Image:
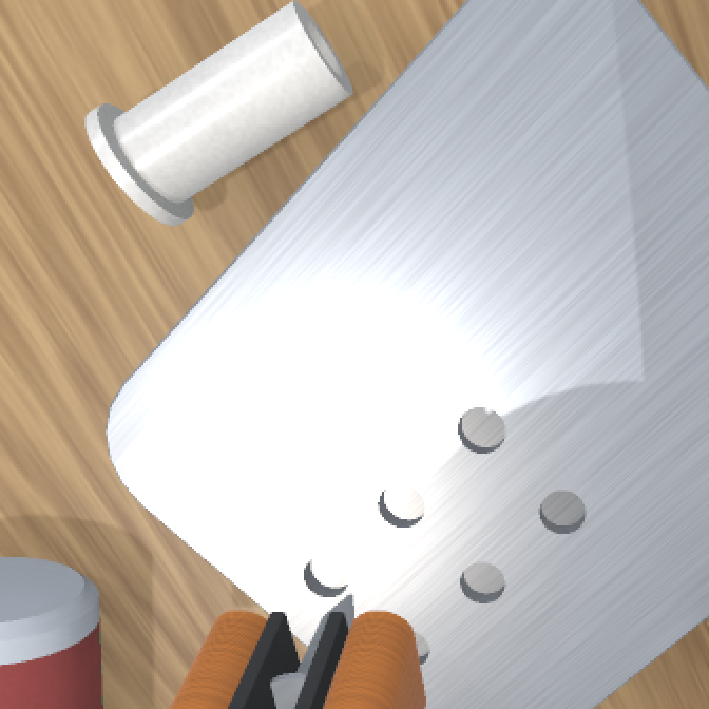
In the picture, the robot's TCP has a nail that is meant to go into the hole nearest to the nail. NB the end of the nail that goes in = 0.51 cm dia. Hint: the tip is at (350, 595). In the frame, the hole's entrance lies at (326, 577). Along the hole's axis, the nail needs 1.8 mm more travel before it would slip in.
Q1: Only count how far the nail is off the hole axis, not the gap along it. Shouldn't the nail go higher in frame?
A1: Yes

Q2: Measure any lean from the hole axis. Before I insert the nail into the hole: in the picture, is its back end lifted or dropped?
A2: Dropped
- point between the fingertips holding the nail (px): (323, 667)
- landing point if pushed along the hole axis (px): (353, 591)
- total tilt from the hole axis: 10.0 degrees
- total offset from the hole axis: 4.8 mm
